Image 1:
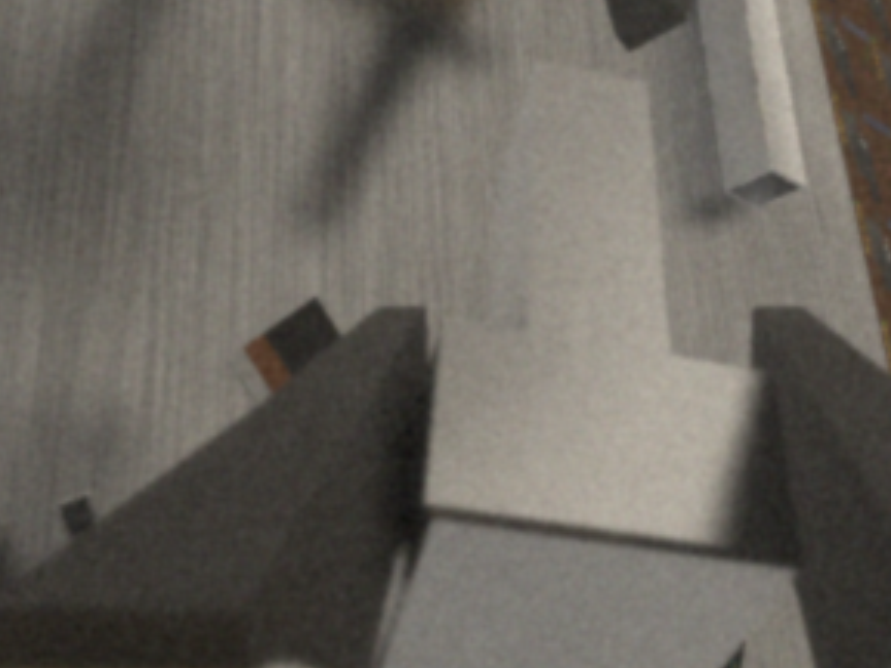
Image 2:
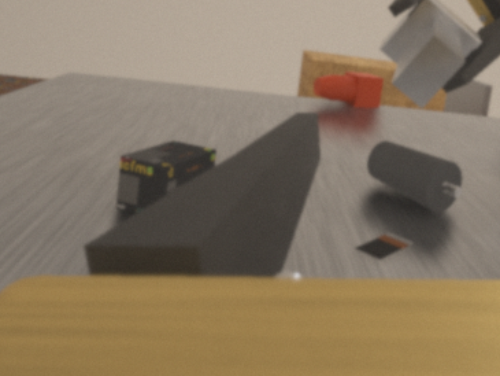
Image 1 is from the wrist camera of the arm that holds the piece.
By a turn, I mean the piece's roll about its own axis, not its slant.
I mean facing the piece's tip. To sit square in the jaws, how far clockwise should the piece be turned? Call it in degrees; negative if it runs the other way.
15
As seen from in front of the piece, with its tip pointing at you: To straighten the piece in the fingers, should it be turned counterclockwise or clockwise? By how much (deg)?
Clockwise, 15 deg
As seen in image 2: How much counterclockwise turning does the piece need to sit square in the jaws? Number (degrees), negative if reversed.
-15
